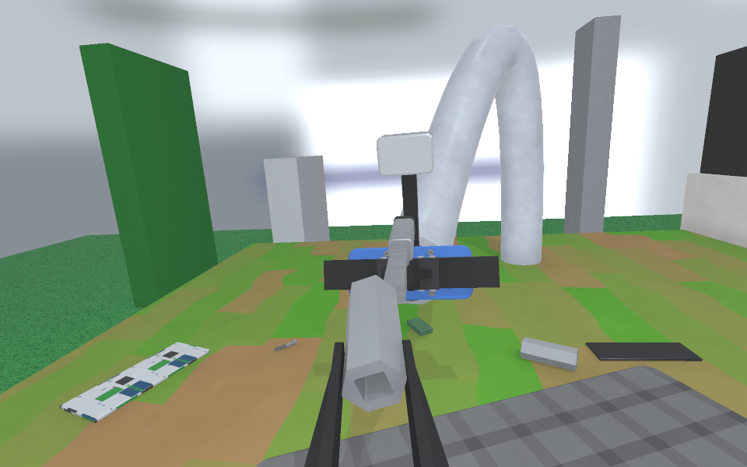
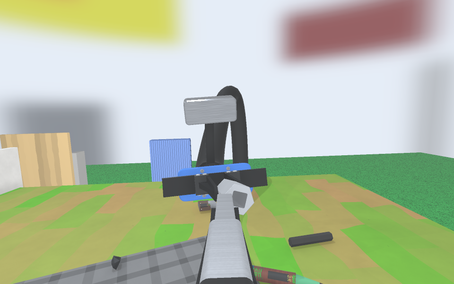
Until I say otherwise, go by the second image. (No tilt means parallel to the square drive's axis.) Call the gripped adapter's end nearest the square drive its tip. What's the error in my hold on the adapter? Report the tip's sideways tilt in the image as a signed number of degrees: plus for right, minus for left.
8°

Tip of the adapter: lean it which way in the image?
Left

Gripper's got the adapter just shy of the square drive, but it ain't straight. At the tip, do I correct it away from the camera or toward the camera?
Away

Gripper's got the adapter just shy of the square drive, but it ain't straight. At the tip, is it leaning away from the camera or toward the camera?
Toward

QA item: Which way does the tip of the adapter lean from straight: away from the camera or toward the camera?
The tip leans 5° toward the camera.

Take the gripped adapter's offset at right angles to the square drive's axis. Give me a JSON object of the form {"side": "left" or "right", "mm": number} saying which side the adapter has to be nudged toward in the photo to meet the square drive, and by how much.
{"side": "left", "mm": 9.4}

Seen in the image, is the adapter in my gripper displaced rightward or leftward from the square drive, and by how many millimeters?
Rightward, 9.4 mm

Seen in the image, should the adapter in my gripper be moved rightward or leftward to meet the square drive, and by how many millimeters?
Leftward, 9.4 mm
